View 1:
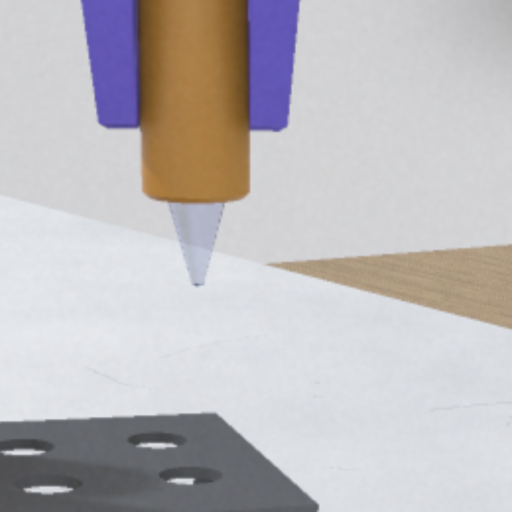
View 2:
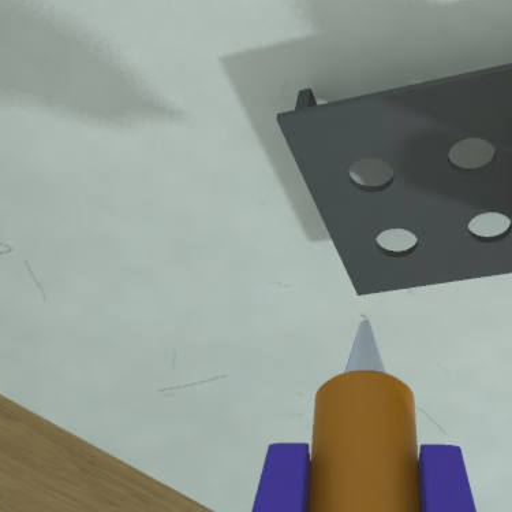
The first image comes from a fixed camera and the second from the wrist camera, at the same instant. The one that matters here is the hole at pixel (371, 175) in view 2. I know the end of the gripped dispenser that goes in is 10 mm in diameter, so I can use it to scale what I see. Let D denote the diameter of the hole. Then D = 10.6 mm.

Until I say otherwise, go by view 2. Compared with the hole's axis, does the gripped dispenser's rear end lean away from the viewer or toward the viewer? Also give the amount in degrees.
1° toward
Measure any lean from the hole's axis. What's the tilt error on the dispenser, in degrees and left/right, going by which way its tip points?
2° left
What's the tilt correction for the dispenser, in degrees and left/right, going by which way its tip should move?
2° right
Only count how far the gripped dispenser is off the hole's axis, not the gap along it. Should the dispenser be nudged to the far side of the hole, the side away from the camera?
No
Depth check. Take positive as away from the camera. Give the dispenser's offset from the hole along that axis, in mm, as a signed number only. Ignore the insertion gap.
+12.6
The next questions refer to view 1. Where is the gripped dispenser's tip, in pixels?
(197, 285)
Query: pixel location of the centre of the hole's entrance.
(190, 475)
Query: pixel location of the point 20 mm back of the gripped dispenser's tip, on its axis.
(195, 168)
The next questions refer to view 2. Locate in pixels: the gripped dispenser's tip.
(365, 323)
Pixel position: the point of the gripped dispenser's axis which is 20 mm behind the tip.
(364, 421)
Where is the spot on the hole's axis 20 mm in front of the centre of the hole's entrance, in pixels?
(367, 242)
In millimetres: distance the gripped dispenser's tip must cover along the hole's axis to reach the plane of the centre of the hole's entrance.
30.2 mm
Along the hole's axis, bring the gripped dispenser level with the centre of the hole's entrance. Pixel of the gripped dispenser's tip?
(370, 214)
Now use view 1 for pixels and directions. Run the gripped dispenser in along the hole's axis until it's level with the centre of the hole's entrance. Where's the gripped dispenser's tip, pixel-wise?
(193, 455)
